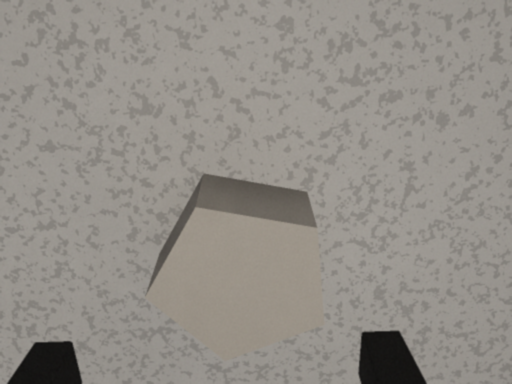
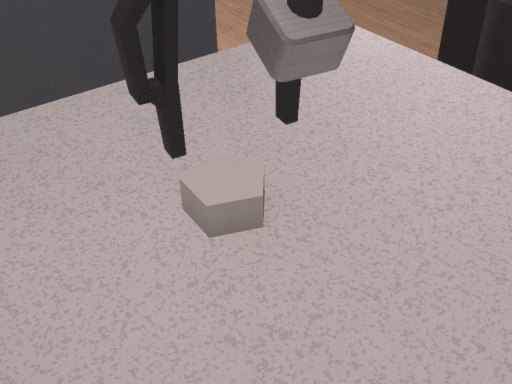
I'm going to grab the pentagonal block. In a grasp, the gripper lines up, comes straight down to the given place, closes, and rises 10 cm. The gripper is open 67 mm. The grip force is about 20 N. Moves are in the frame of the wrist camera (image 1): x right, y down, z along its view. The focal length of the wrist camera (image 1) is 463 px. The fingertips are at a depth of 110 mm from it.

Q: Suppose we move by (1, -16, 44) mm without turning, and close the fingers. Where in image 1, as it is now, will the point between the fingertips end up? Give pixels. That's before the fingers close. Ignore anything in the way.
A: (232, 263)

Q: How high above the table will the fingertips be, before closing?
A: 13 mm

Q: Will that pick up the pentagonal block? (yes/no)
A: yes

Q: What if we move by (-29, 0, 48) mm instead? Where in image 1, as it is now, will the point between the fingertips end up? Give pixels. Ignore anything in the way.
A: (146, 308)

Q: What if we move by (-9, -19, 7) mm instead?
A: (184, 273)
